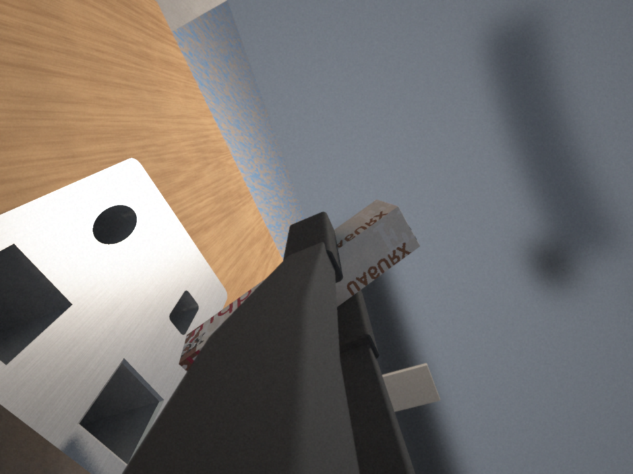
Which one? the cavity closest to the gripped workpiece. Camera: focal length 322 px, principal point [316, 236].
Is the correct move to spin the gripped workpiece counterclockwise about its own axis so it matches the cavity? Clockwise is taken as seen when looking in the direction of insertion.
Yes
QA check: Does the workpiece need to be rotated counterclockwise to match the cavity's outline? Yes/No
Yes
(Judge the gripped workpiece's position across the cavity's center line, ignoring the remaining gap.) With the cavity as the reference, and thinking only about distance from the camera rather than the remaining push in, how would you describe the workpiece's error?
Further from the camera than the target
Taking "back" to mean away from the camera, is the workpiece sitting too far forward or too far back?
too far back
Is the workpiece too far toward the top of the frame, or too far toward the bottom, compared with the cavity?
Too far toward the top
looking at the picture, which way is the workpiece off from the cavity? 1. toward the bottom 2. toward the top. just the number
2
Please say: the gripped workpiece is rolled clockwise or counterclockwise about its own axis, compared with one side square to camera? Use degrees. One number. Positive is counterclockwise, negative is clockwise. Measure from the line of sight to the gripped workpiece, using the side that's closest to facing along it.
26
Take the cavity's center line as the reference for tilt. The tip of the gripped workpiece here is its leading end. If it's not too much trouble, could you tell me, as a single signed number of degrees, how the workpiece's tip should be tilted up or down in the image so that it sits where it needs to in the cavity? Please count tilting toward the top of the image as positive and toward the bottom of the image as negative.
+19°
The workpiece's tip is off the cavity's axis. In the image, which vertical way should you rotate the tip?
Up
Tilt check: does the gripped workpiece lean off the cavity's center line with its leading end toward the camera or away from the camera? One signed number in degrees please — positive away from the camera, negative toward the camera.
-10
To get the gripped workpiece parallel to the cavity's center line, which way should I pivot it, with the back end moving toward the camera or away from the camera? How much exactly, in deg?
Toward, 10°
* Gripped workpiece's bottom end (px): [198, 364]
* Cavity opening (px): [126, 410]
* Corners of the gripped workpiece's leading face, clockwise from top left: [186, 335], [216, 365], [213, 397], [178, 364]
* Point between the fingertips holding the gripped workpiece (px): [327, 262]
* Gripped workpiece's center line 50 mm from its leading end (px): [319, 278]
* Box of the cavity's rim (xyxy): [81, 362, 161, 463]
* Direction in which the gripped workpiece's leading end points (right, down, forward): [-0.81, 0.58, -0.05]
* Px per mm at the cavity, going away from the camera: 2.7
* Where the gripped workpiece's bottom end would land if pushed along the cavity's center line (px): [137, 384]
